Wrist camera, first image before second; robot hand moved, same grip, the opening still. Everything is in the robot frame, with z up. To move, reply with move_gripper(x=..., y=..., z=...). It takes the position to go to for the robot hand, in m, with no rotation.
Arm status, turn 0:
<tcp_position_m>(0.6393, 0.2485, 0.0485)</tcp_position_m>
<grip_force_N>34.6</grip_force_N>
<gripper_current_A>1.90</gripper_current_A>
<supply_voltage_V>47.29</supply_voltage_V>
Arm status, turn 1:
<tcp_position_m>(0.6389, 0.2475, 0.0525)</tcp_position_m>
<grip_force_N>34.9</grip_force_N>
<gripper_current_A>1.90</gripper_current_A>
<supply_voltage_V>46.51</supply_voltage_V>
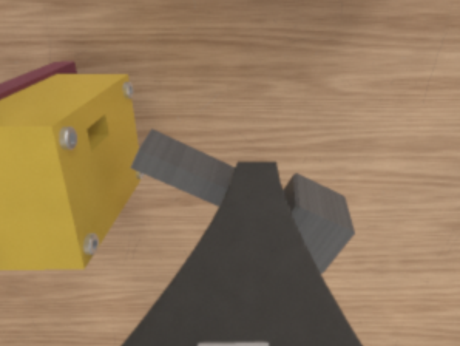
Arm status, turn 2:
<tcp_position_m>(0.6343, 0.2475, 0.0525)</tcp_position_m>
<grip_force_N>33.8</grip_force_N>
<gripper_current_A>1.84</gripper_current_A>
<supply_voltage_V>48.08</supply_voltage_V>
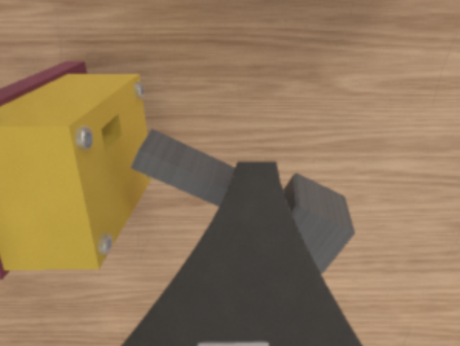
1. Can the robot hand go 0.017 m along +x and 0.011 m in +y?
move_gripper(x=0.6513, y=0.2585, z=0.0525)
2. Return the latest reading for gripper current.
1.84 A
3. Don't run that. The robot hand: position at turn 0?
(0.6393, 0.2485, 0.0485)
